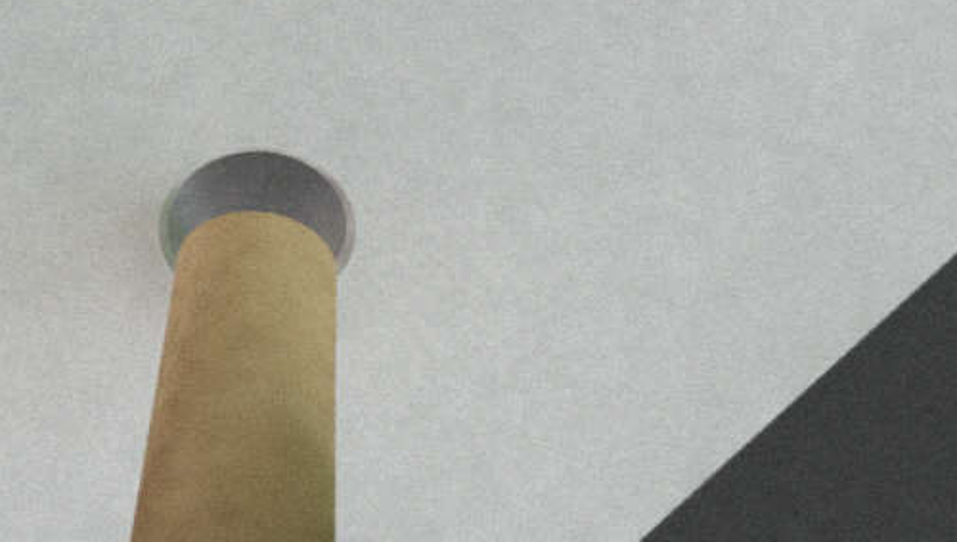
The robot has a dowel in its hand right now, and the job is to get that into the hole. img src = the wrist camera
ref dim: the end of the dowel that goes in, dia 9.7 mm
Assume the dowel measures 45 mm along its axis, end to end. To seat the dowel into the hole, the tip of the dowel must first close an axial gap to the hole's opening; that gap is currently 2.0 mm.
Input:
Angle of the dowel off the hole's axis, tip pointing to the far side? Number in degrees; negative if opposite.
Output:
-10
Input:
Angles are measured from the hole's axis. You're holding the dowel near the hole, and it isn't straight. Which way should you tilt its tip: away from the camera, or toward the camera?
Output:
away
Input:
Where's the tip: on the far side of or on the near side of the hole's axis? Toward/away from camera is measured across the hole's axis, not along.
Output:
Far side
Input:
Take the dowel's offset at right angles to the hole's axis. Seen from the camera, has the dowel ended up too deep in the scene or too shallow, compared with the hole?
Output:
Too deep
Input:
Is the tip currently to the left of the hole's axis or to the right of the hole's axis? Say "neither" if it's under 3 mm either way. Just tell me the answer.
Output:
neither
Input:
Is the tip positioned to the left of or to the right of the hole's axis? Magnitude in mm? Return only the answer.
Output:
0.0 mm
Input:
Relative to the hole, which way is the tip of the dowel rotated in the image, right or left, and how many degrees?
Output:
Right, 4 degrees
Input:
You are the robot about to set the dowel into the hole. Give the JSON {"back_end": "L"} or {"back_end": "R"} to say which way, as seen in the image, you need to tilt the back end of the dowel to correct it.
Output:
{"back_end": "R"}
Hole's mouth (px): (256, 233)
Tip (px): (256, 269)
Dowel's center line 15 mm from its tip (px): (237, 496)
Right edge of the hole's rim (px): (347, 233)
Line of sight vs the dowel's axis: 47°
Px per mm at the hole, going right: 16.1
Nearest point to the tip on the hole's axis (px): (256, 252)
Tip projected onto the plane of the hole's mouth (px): (256, 249)
